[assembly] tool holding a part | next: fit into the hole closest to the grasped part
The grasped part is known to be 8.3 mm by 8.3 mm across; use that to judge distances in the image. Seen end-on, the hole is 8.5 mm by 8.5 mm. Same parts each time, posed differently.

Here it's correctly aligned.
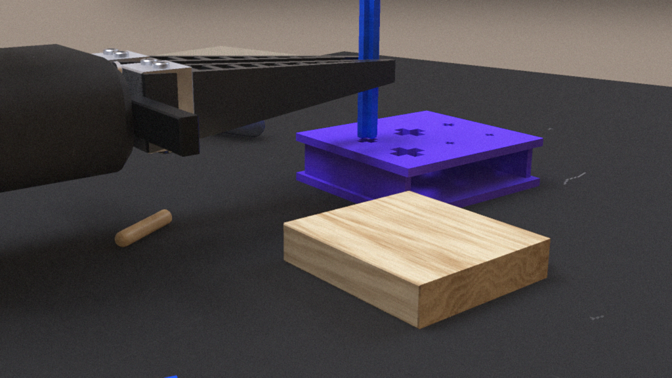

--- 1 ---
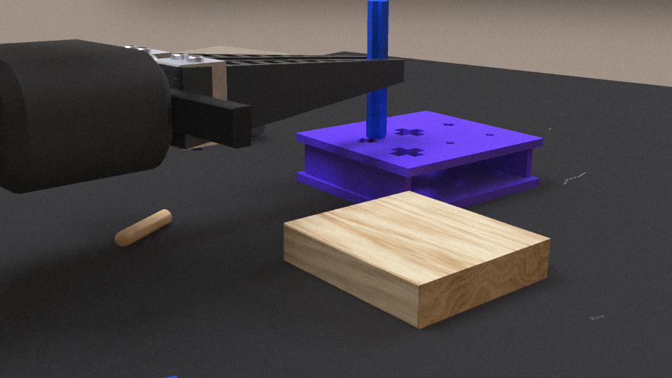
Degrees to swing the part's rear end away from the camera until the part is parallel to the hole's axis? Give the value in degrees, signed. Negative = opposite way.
2

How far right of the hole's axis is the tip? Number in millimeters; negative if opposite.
3.7

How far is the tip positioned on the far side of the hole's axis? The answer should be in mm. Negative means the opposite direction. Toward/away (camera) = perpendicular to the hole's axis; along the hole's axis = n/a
0.7
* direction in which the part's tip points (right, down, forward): [0.00, 0.94, 0.34]
